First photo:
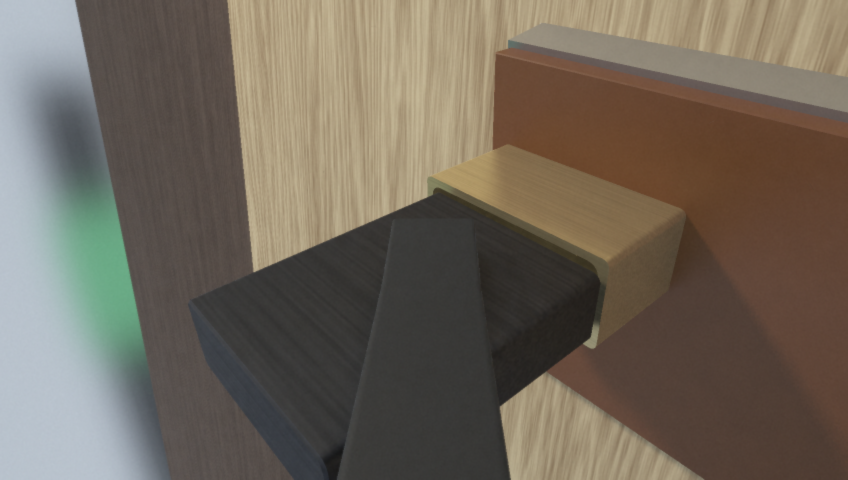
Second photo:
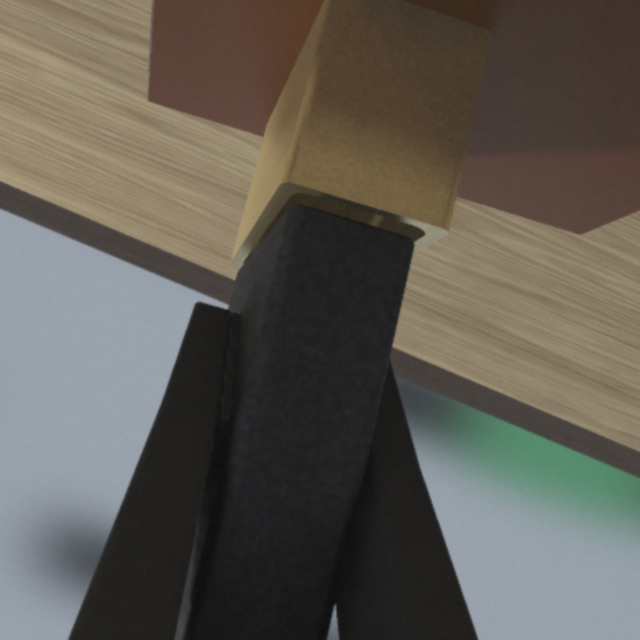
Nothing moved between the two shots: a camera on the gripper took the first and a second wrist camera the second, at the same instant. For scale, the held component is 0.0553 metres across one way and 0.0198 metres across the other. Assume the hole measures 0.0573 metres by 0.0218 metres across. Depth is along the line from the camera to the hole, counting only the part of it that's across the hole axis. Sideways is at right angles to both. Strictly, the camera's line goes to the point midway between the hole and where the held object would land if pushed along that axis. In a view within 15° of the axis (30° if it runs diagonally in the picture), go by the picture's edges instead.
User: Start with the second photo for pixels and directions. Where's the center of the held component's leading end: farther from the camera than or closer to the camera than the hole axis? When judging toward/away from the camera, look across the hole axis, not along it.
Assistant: Closer
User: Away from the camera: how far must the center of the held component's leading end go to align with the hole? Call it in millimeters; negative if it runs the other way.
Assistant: 3.7
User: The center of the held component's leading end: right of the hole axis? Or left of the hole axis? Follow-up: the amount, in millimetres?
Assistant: Left, 0.9 mm
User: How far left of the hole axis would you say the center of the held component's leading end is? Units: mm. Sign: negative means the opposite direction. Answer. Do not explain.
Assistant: 0.9
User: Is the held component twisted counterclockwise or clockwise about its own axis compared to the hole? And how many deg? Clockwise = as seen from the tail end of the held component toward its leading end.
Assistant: Clockwise, 1°
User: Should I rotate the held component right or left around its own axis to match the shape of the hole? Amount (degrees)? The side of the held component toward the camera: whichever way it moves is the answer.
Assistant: Left, 1°
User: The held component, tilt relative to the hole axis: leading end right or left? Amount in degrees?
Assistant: 0°
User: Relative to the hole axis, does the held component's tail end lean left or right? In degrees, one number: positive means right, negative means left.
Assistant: 0
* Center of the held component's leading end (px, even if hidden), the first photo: (507, 259)
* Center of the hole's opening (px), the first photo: (503, 255)
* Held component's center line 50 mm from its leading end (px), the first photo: (347, 349)
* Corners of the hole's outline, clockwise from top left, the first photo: (432, 184), (599, 266), (588, 339), (434, 247)
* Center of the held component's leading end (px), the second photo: (311, 258)
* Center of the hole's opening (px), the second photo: (318, 251)
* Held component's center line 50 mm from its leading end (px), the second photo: (242, 537)
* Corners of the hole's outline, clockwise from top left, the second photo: (294, 189), (432, 230), (334, 292), (240, 265)
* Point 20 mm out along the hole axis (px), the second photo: (293, 355)
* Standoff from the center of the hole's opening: 2.5 mm
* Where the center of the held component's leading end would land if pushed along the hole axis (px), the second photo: (315, 245)
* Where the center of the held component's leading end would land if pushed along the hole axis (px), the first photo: (513, 255)
